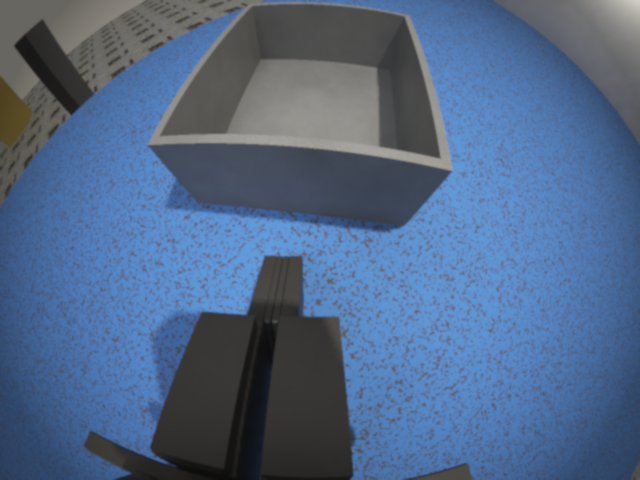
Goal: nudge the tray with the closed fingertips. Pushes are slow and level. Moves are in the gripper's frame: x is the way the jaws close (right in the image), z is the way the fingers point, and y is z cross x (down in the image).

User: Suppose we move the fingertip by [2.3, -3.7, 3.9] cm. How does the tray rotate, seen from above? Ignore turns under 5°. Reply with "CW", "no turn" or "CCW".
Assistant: CCW

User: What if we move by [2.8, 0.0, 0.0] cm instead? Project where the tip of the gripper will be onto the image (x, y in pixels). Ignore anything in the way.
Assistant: [353, 279]
